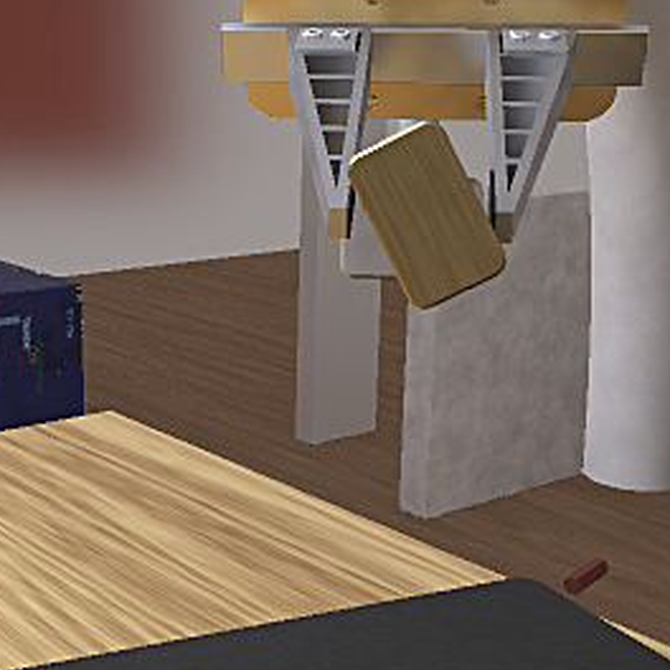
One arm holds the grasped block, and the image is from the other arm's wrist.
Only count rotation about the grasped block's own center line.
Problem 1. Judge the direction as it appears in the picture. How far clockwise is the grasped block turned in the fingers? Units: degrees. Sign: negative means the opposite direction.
-29

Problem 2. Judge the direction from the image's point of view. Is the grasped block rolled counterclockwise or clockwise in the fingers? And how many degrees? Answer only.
29 deg counterclockwise

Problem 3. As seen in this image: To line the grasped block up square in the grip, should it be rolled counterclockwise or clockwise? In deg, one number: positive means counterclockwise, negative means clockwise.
-29

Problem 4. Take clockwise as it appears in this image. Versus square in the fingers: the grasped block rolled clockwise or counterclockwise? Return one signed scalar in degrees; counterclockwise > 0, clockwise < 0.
29
